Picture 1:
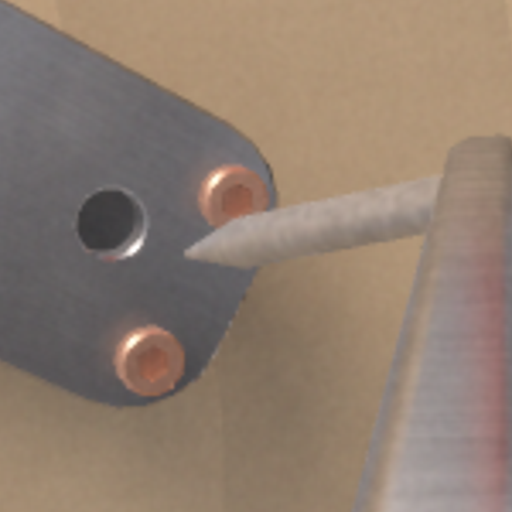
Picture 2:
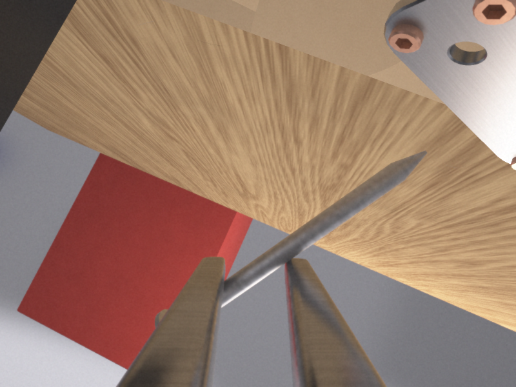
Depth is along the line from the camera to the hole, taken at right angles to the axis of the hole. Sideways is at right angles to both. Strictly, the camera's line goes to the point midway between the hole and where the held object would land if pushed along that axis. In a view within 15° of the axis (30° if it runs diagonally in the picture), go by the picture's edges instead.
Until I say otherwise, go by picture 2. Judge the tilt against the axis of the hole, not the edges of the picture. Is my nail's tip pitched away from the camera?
No.
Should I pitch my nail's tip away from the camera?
Yes.
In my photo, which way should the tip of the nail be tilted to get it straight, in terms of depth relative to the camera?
Away from the camera
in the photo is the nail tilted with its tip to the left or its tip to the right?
right
